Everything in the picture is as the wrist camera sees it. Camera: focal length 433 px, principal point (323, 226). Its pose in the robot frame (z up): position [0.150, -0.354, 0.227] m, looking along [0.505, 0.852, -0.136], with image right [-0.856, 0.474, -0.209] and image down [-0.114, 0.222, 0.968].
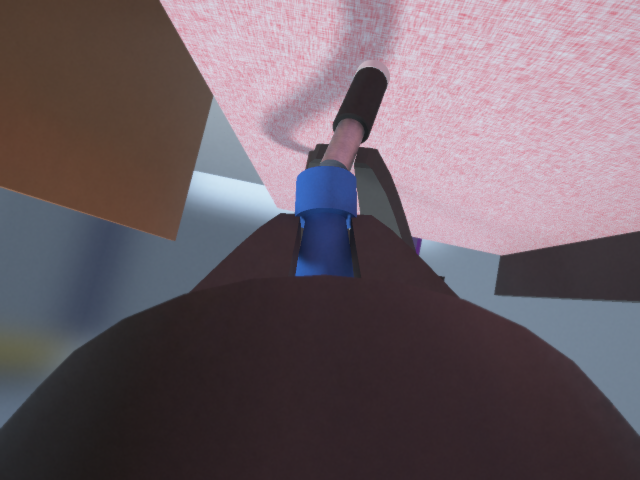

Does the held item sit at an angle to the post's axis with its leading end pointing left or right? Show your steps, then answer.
Leading end at (326, 180)
30 mm back along its center line: (325, 255)
If it were straight, that would be at (301, 239)
The difference has a component of 28.5 px right
At about 2.89 px/mm, that's 28.5 / 2.89 = 9.9 mm
Its tail end leans asin(9.9 / 30) = 19° that way, so its leading end points left
So: left
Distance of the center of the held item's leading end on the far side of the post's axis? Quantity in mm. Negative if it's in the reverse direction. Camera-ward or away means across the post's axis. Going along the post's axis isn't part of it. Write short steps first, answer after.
Leading end at (326, 180), post at (333, 171)
Gap along the axis ≈ 7.4 mm
Pushed straight on, it lands at (331, 167)
Its miss has a component of 2.6 px to the near side
Scale that way ≈ 1.86 px/mm
Offset = 2.6 / 1.86 = 1.4 mm
So: -1.4
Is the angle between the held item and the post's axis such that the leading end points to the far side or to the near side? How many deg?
15° to the near side
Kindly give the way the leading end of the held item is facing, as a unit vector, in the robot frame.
[0.28, 0.12, -0.95]
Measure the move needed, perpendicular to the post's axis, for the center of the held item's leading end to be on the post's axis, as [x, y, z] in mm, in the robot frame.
[-0.2, 1.6, 0.9]
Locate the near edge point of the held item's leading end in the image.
(335, 166)
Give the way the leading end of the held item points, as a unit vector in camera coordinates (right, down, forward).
[0.02, -0.93, 0.37]
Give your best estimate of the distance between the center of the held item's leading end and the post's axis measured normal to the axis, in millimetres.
1.9
